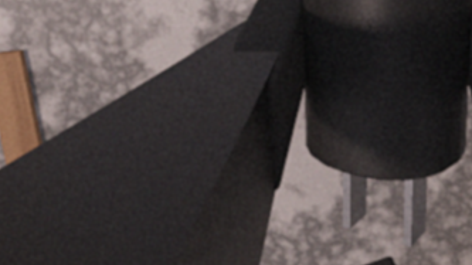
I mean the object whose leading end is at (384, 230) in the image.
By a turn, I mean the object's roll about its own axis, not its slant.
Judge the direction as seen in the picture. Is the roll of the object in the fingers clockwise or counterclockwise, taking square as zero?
Clockwise
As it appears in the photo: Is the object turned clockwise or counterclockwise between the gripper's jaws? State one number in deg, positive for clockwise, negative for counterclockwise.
28
